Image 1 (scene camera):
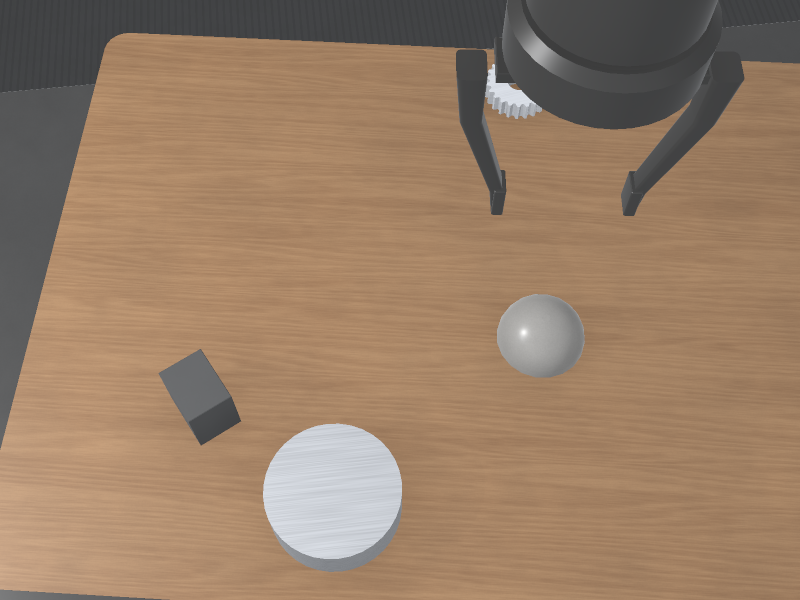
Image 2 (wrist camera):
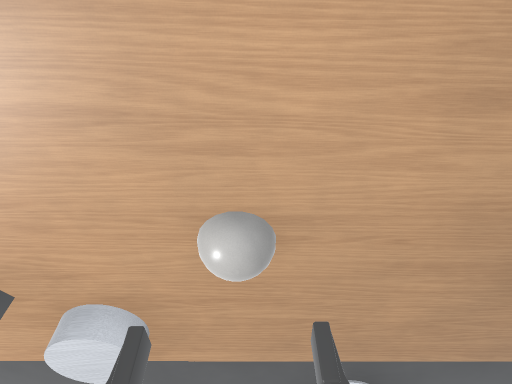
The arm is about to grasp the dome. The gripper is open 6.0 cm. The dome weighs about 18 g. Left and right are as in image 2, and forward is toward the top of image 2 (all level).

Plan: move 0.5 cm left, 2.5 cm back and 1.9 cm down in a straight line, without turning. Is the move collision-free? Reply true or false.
true
